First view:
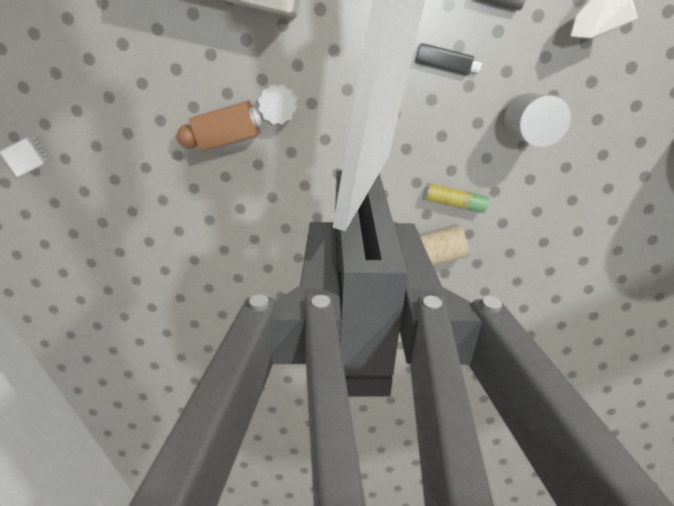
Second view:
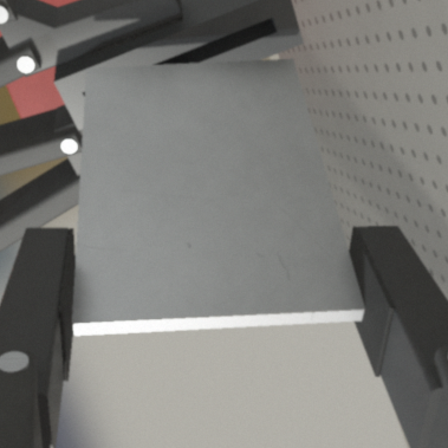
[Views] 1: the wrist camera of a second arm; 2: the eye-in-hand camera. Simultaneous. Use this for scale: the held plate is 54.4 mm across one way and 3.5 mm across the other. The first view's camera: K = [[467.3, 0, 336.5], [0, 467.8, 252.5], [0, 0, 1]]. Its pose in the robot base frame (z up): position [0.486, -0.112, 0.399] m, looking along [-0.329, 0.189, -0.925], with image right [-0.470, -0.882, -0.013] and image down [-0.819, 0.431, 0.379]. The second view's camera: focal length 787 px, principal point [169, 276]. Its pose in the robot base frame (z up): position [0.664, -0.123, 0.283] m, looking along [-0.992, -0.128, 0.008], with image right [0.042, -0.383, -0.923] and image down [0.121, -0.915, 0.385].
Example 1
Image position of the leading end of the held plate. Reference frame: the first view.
[364, 187]
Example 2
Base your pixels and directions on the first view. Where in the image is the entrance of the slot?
[365, 211]
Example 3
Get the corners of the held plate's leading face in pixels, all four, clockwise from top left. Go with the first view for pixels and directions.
[379, 154], [388, 156], [345, 231], [332, 227]
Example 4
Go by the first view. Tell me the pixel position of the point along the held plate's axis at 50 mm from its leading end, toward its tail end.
[402, 7]
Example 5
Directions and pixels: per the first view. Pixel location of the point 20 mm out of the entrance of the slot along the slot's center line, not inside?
[369, 149]
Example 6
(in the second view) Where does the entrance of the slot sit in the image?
[178, 62]
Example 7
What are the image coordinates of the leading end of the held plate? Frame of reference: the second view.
[190, 68]
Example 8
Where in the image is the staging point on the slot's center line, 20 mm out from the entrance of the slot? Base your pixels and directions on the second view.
[184, 95]
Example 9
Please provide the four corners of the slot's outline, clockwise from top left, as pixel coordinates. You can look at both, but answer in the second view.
[82, 92], [273, 17], [277, 32], [88, 106]
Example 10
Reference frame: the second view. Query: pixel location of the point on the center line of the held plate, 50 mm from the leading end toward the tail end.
[203, 191]
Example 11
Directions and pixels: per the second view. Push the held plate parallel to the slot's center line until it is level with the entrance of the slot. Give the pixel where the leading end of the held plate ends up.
[187, 58]
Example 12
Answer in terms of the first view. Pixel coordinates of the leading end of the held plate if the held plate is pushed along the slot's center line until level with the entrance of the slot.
[363, 207]
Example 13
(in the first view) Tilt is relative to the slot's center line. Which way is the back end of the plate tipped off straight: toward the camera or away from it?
The back end is tipped toward the camera.
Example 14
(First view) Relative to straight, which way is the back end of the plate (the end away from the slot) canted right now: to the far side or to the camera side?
Camera side
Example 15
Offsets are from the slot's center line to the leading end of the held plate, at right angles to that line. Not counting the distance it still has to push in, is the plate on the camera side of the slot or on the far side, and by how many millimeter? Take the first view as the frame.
On the far side, 2.8 mm.
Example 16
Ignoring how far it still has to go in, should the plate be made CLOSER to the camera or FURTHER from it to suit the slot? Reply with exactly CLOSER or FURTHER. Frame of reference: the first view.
CLOSER
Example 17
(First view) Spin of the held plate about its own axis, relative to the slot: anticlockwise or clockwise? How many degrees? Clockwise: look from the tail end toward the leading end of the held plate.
clockwise, 19°
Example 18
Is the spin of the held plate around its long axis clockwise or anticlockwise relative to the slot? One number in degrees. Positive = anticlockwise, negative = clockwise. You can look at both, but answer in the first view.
-19
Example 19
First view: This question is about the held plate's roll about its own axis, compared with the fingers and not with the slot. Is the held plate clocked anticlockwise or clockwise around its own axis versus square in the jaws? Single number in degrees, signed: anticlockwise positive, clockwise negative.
3
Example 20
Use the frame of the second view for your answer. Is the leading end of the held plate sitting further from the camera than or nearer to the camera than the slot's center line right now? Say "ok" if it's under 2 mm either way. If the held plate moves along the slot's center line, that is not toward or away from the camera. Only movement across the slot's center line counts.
ok
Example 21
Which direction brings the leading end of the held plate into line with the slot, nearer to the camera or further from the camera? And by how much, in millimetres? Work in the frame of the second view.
further, 0.8 mm
